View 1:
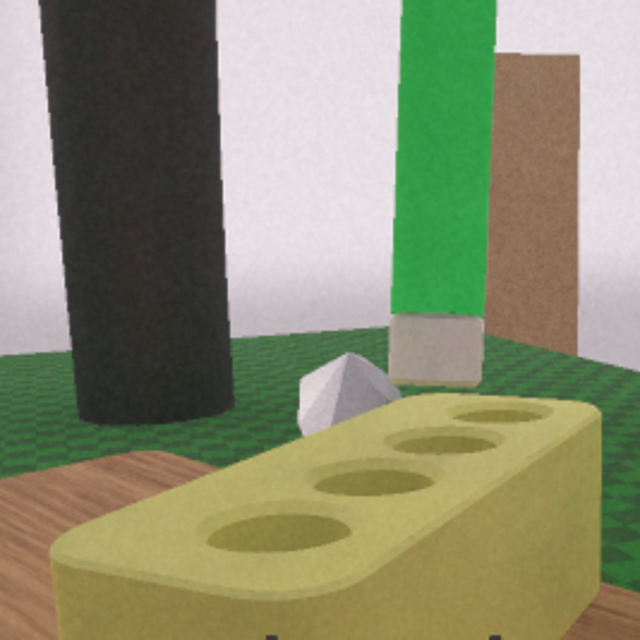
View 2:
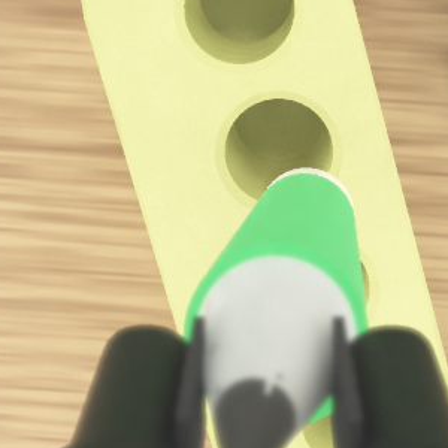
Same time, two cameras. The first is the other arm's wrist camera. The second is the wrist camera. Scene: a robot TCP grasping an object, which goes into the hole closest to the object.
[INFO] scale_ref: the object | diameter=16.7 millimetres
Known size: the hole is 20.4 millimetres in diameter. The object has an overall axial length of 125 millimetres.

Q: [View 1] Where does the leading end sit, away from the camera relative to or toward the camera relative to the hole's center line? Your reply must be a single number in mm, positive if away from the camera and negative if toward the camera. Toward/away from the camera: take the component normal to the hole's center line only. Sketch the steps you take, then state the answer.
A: View 1: leading end at (434, 385), hole at (444, 439)
View 2: leading end at (306, 214), hole at (278, 154)
Let g be the gap along the axis, d the offset away from view 1's camera, and s the offset to the right in view 1
s ≈ -1.6 mm
In view 1 it looks 9.7 mm out along the axis: 0.97 g + 0.23 d = 9.7
In view 2 it looks 10.5 mm out along the axis: 0.22 g - 0.73 d - 0.65 s = 10.5
Solving: g = 12.2 mm, d = -9.3 mm
Answer: -9.3
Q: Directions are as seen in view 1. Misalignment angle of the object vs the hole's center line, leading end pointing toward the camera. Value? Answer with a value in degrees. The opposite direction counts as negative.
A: 9
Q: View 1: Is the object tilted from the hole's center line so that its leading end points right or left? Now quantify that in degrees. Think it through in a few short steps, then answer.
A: Leading end at (434, 385)
50 mm back along its center line: (445, 99)
If it were straight, that would be at (427, 91)
The difference has a component of 18.2 px right
At about 5.85 px/mm, that's 18.2 / 5.85 = 3.1 mm
Its back end leans asin(3.1 / 50) = 4° that way, so its leading end points left
Answer: 4 degrees left
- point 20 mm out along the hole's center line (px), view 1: (441, 335)
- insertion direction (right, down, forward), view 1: [0.04, 0.98, 0.21]
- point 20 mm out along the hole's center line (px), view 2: (278, 180)
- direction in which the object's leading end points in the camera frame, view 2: [0.07, 0.00, 1.00]
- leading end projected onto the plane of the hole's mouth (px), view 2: (305, 196)
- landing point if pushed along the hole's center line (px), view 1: (436, 451)
